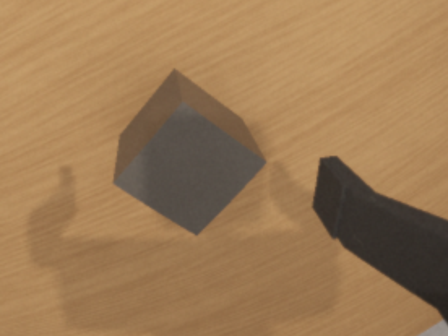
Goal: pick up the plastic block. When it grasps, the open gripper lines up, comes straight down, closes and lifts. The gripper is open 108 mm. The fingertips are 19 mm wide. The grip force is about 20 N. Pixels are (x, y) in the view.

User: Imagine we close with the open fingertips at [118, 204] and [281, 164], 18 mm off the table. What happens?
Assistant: It slips out as the fingers close.
